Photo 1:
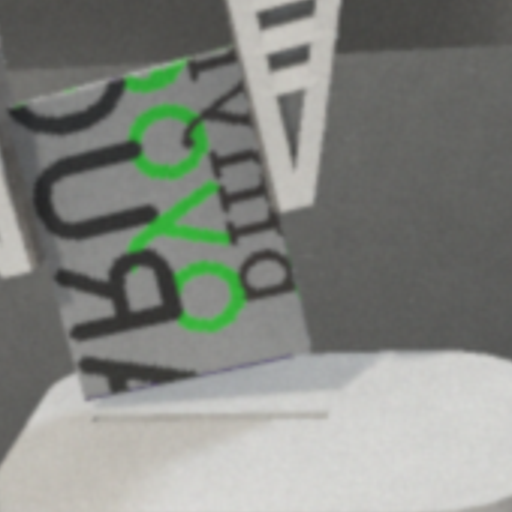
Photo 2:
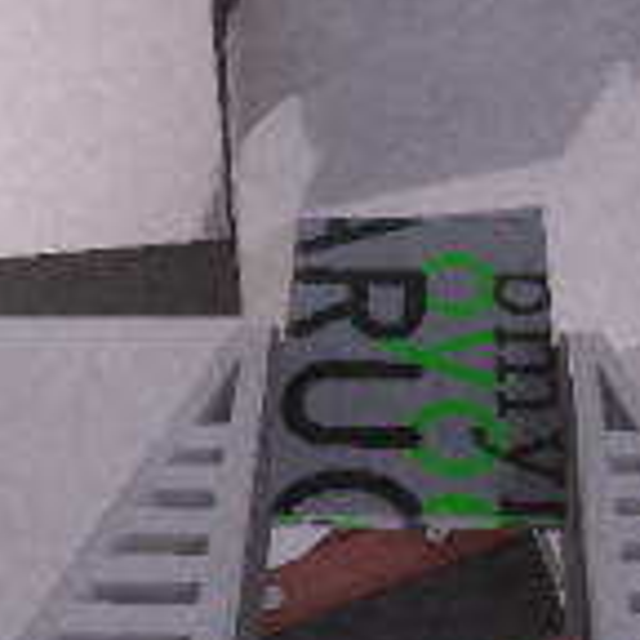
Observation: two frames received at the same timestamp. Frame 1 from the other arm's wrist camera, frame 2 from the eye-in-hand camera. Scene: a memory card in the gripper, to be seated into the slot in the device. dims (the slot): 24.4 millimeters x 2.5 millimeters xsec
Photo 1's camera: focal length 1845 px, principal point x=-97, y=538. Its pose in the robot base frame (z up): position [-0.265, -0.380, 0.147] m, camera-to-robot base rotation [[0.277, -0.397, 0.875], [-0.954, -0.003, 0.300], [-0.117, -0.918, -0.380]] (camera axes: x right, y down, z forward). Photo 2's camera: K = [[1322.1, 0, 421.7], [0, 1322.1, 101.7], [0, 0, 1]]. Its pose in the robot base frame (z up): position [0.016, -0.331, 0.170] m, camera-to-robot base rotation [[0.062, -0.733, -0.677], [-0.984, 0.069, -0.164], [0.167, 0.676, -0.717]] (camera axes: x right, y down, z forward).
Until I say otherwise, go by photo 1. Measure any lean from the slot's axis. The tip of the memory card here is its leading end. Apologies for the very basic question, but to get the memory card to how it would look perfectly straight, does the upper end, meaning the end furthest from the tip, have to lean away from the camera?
No

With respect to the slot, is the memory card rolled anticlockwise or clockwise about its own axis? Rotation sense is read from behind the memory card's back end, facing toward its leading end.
Anticlockwise

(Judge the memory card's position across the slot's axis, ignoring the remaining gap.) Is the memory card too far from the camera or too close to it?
Too far from the camera, by 3.9 mm.

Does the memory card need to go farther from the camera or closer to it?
Closer to the camera, by 3.9 mm.

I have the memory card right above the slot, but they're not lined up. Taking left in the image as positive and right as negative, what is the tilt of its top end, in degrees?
10°

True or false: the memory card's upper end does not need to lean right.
false

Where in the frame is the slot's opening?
x=208, y=416

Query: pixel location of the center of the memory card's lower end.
x=196, y=375

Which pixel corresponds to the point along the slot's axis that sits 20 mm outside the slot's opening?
x=197, y=228

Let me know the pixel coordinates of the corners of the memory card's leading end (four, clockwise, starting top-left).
x=87, y=395, x=310, y=348, x=310, y=354, x=84, y=402

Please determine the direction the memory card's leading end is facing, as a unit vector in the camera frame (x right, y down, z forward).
[0.28, 0.91, 0.31]

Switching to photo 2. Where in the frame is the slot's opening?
x=428, y=223

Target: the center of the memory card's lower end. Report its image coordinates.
x=420, y=224

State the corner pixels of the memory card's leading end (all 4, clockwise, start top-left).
x=297, y=215, x=544, y=219, x=543, y=234, x=298, y=229

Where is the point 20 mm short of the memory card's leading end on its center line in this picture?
x=417, y=396

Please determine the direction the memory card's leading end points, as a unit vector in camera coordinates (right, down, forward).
[0.01, -0.67, 0.74]

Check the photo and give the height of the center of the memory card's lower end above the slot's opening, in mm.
3.3

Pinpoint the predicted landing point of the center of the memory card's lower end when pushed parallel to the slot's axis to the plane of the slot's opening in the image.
x=415, y=199

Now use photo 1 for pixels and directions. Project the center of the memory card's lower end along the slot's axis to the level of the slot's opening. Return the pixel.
x=198, y=405

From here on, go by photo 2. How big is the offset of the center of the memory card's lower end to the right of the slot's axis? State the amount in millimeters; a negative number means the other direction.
-0.8

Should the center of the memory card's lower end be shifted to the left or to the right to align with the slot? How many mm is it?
0.8 mm right
